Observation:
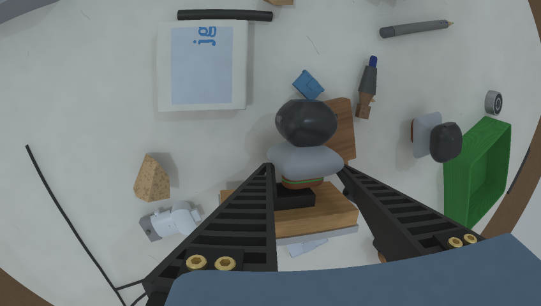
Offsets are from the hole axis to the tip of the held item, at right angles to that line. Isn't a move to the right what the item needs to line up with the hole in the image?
No
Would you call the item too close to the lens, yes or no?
No
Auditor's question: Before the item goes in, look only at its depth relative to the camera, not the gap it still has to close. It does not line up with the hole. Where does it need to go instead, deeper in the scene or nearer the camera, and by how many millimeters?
Nearer the camera, 5 mm
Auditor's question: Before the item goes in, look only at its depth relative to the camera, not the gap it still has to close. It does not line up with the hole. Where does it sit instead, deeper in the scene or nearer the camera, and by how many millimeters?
Deeper in the scene, 5 mm
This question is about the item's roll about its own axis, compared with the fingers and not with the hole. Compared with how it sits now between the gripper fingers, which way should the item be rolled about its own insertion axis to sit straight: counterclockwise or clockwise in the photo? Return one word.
clockwise
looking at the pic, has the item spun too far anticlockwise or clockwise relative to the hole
anticlockwise
